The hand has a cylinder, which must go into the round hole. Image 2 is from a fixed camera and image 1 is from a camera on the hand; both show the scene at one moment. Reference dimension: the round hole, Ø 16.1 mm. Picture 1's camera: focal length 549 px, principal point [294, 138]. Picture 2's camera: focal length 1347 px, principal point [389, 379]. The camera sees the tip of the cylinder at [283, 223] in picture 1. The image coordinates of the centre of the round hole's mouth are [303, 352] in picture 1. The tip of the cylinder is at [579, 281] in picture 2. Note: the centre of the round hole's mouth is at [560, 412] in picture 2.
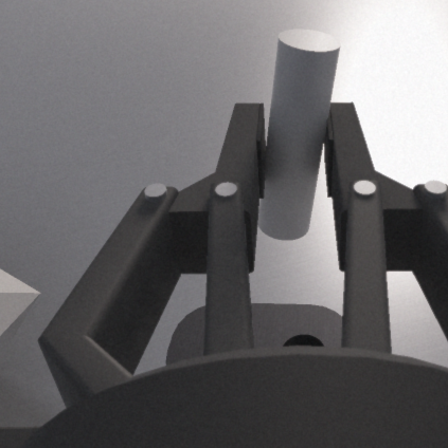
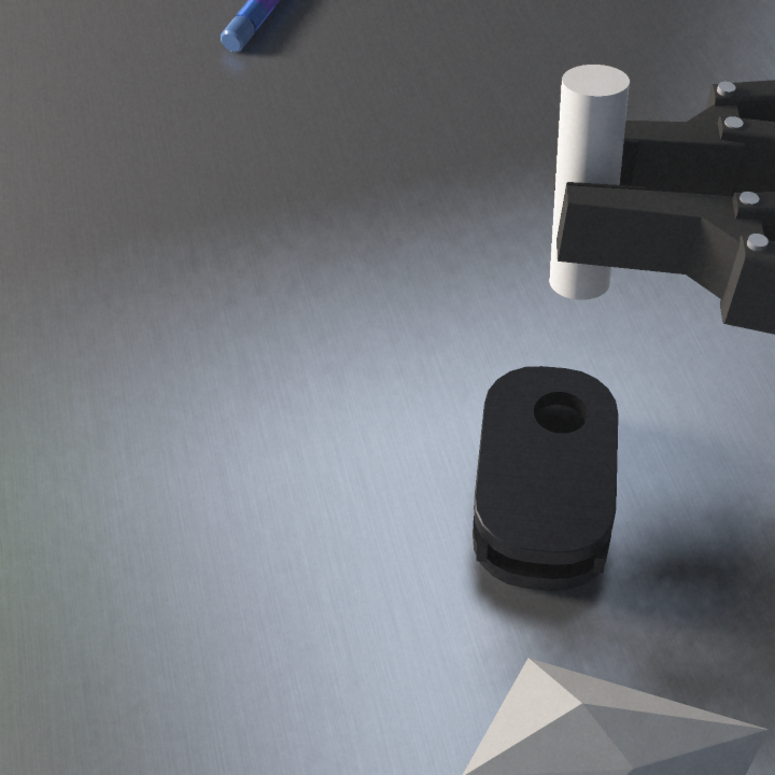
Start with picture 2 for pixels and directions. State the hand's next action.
Swing the cylinder's tail end 2° right and 10° toward the camera, pivoting on its tip. Move the cylinder 1 mm left and 4 mm away from the camera. Then push it straight in.

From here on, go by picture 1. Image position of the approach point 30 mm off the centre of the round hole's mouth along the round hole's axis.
[299, 292]

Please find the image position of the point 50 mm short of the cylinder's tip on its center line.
[305, 71]

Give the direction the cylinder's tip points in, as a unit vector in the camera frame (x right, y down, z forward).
[-0.12, 0.87, 0.49]

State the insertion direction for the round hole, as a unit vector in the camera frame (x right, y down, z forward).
[0.05, 0.86, 0.50]

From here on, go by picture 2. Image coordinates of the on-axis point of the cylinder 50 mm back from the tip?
[593, 113]

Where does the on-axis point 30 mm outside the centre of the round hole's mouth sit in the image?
[568, 345]

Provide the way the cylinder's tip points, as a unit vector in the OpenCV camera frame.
[0.03, 0.77, 0.64]

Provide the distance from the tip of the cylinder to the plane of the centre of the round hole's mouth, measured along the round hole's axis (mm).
60 mm

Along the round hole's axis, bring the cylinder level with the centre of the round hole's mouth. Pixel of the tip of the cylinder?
[562, 421]

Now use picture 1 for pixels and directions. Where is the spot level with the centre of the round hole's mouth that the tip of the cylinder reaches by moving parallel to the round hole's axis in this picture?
[293, 353]
